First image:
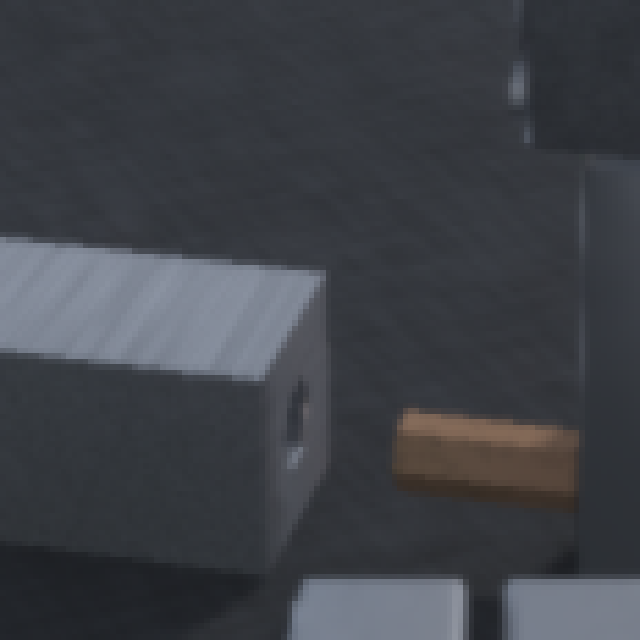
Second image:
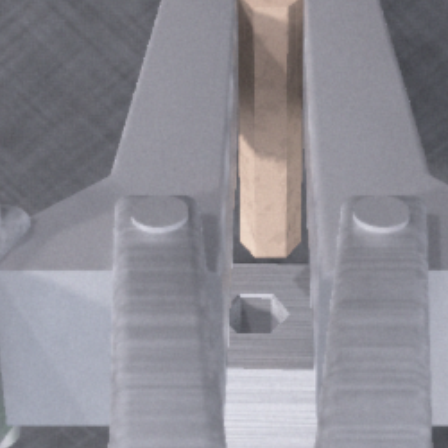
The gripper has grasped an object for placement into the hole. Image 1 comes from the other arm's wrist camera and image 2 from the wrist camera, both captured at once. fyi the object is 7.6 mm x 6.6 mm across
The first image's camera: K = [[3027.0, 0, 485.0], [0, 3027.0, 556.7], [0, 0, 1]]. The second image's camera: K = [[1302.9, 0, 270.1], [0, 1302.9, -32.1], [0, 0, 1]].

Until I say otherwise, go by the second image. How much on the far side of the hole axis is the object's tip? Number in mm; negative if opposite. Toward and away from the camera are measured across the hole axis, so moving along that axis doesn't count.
0.5
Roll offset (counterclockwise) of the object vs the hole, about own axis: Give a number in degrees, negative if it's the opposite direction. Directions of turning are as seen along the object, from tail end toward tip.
2
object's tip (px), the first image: (402, 451)
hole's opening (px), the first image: (297, 422)
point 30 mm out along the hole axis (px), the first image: (606, 459)
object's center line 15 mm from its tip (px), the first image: (558, 469)
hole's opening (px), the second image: (254, 313)
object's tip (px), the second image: (270, 241)
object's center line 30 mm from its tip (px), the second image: (270, 28)
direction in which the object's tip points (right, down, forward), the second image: [0.00, 0.91, 0.41]
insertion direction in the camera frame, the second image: [0.00, 0.91, 0.41]
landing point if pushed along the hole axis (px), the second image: (270, 310)
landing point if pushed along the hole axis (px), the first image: (291, 437)
